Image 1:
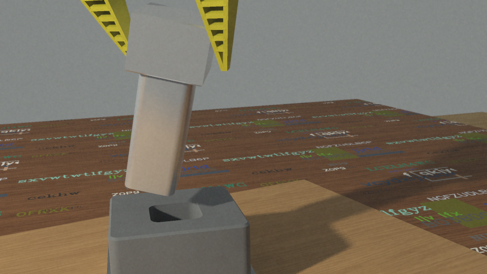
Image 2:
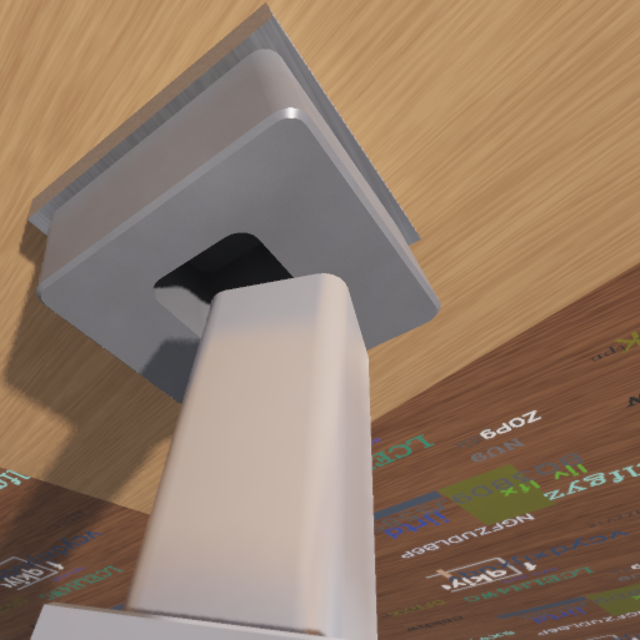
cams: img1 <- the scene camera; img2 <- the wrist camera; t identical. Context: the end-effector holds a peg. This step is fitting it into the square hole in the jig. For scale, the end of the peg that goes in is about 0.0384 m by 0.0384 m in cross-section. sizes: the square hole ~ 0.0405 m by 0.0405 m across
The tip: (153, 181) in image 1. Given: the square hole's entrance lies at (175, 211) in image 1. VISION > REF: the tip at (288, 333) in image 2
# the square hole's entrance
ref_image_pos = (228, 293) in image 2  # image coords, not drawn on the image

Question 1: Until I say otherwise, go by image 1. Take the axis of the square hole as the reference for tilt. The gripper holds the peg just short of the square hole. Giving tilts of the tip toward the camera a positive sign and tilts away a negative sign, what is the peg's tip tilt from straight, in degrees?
-12°
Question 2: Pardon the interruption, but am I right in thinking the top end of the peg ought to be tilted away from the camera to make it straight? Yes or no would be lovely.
Yes
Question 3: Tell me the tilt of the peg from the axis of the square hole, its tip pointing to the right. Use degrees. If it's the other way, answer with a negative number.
-11
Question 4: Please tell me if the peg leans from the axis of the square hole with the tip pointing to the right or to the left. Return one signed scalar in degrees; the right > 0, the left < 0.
-11
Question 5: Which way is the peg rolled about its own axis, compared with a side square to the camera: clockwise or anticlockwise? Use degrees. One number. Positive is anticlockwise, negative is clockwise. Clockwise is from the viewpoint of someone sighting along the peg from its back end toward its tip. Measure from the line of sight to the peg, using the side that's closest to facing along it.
-8
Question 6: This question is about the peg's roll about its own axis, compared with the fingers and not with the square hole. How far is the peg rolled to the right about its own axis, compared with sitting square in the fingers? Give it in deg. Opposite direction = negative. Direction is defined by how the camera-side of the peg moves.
26
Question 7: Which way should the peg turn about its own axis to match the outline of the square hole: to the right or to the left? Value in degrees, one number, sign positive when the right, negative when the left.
15
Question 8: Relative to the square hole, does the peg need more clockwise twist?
No.
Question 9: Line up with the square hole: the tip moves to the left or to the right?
right
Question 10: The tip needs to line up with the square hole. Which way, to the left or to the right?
right
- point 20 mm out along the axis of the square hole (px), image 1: (173, 187)
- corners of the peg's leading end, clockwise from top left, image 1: (135, 166), (181, 175), (172, 197), (122, 187)
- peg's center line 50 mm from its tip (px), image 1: (162, 122)
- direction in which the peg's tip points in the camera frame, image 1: [-0.20, 0.91, 0.36]
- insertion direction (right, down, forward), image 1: [0.02, 0.98, 0.21]
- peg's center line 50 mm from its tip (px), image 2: (271, 481)
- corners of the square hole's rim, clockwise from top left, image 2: (143, 289), (245, 224), (312, 298), (214, 350)
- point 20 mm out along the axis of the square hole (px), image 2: (235, 337)
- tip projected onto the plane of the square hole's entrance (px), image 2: (273, 275)
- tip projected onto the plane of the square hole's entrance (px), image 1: (155, 212)
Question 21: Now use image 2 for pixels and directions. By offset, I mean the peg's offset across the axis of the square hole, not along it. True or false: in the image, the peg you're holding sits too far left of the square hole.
False
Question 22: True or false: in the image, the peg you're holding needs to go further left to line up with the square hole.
True
